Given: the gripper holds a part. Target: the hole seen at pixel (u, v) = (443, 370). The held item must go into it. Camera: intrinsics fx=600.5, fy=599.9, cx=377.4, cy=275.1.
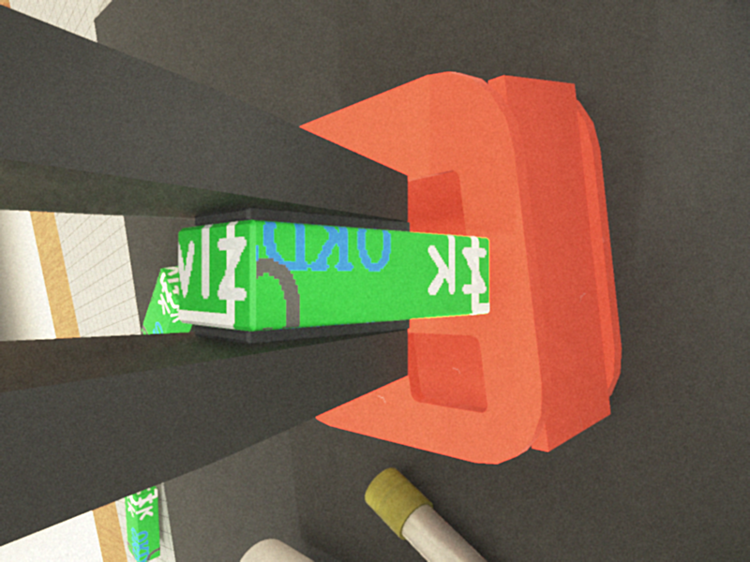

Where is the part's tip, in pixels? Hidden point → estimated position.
[448, 275]

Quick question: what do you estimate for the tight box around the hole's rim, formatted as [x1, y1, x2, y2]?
[402, 332, 488, 414]

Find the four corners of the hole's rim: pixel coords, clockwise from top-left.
[402, 332], [478, 335], [488, 414], [411, 401]

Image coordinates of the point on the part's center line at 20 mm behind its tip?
[355, 275]

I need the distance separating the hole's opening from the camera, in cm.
10.7 cm

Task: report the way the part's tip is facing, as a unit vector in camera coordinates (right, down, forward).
[0.71, 0.00, 0.70]

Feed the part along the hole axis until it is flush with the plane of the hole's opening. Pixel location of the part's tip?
[467, 271]

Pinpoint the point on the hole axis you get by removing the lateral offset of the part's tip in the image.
[424, 377]

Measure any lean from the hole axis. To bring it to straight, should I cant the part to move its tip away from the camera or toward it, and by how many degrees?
Tip toward the camera, 5°

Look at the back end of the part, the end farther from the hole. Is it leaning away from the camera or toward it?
Toward it

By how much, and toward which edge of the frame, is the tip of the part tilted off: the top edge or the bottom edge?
7° toward the bottom edge

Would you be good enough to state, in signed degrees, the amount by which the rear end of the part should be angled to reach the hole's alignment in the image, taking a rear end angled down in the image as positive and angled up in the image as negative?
+7°

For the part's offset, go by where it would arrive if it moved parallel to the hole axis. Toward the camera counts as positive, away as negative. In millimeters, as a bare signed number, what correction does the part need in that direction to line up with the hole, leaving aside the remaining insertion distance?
-12

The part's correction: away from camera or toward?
Away from the camera.

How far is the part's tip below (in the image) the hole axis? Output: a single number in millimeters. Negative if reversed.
-15

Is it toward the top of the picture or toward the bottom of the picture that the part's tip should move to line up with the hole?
Down

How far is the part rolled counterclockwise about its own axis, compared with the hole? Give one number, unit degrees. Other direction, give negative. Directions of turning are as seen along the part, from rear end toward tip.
-2
